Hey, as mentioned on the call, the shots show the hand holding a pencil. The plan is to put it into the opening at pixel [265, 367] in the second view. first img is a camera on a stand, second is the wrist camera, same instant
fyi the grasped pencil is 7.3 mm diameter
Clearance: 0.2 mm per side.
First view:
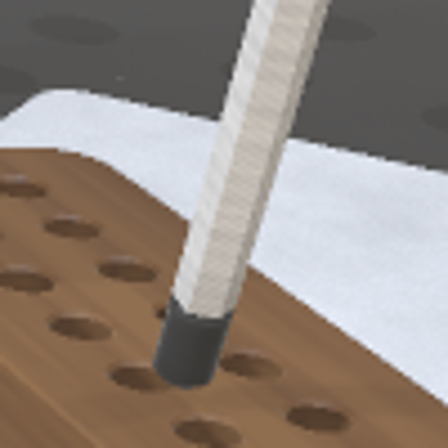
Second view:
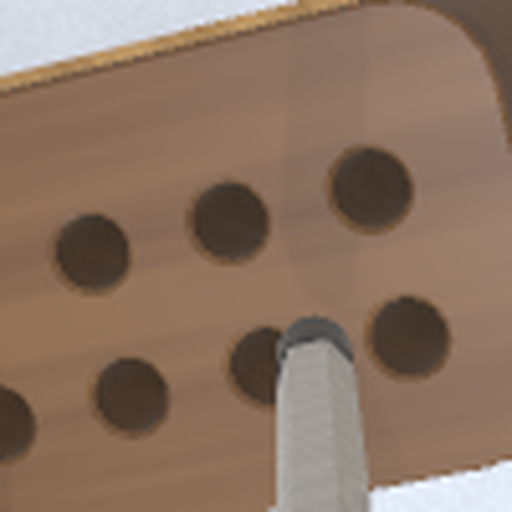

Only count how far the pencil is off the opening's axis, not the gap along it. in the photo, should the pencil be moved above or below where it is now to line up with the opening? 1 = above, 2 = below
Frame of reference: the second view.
2
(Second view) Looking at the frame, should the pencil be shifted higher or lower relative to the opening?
Lower
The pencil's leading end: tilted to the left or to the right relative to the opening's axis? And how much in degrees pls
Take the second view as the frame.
16.7° left
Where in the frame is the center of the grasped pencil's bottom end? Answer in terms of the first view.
[182, 373]
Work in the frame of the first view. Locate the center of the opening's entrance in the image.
[143, 375]
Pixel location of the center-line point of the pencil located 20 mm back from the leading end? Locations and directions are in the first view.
[222, 234]
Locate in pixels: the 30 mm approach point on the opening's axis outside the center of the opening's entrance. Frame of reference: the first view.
[180, 128]
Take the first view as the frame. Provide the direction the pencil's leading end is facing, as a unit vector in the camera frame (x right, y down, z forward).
[-0.15, 0.67, 0.73]
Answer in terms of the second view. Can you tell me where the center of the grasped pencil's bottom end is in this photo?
[314, 350]
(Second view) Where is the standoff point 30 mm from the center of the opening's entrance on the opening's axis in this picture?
[164, 440]
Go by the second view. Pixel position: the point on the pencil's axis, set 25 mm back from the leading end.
[317, 411]
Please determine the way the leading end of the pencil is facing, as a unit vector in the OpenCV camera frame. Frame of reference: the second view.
[-0.06, -0.18, 0.98]
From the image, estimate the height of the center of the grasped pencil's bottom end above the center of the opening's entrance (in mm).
3.0
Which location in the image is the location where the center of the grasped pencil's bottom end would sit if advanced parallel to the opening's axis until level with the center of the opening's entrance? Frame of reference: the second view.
[322, 344]
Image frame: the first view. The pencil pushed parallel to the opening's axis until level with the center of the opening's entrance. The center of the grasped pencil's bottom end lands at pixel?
[178, 397]
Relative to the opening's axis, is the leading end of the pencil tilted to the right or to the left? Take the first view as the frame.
left
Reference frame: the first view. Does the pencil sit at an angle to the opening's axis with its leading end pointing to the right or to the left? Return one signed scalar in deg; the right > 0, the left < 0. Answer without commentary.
-5.6
